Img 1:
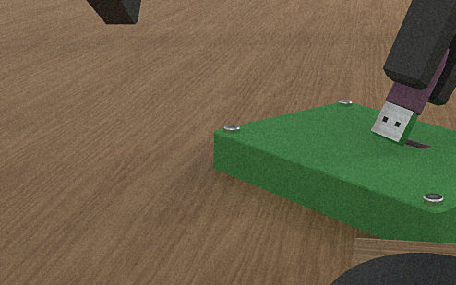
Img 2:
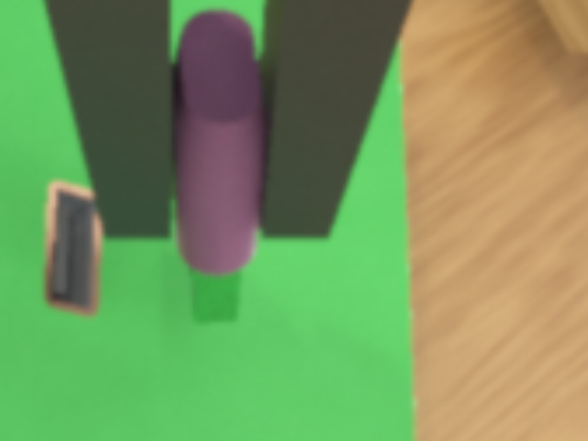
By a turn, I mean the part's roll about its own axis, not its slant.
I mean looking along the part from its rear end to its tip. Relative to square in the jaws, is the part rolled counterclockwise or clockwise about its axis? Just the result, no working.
counterclockwise
